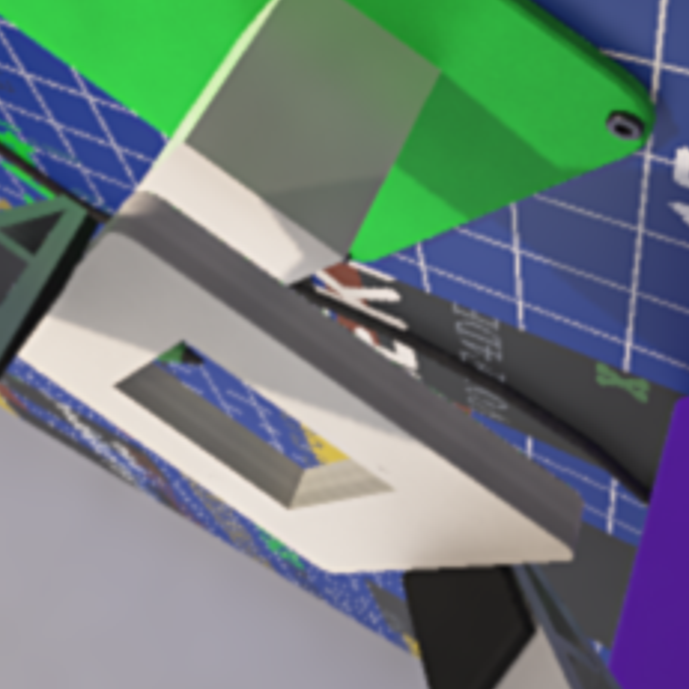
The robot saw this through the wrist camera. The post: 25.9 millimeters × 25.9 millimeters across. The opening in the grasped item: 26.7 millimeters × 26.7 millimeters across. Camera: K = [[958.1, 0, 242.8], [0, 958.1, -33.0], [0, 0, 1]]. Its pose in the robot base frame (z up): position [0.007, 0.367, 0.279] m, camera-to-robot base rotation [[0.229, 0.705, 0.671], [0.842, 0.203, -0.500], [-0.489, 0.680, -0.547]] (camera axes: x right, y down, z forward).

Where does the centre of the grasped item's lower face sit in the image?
(261, 390)
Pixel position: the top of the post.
(231, 222)
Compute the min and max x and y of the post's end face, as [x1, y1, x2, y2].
[135, 142, 344, 290]
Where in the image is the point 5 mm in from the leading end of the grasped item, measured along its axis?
(241, 431)
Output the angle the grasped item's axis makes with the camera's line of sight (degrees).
70°
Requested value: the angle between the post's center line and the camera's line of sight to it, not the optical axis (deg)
70°
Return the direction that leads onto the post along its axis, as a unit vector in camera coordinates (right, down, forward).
[0.49, -0.68, 0.55]
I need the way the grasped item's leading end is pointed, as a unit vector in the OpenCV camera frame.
[0.44, -0.63, 0.64]
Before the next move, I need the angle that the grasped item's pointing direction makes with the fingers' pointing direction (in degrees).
50°
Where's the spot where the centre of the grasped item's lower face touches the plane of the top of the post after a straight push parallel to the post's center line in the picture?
(336, 245)
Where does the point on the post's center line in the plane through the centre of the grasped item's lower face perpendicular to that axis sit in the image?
(154, 351)
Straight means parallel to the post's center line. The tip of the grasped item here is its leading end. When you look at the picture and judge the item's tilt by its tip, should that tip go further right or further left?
The tip should go further right.
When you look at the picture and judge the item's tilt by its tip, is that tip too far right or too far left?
The tip is too far left.
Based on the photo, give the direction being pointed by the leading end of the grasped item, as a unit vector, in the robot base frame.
[0.08, -0.08, -0.99]
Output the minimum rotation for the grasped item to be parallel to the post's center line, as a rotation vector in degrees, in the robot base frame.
[4, 5, 0]
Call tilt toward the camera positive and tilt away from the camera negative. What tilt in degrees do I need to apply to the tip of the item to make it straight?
+6°
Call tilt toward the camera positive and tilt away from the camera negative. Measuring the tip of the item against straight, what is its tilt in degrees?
-6°
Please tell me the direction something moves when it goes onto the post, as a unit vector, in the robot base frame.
[0.00, 0.00, -1.00]
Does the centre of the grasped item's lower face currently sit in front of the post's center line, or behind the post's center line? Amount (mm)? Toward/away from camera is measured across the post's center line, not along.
In front, 12.6 mm
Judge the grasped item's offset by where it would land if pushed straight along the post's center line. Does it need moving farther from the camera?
Yes.
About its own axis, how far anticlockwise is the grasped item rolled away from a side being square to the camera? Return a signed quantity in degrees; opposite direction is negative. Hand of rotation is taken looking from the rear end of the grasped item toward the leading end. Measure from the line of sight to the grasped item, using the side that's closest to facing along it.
-16
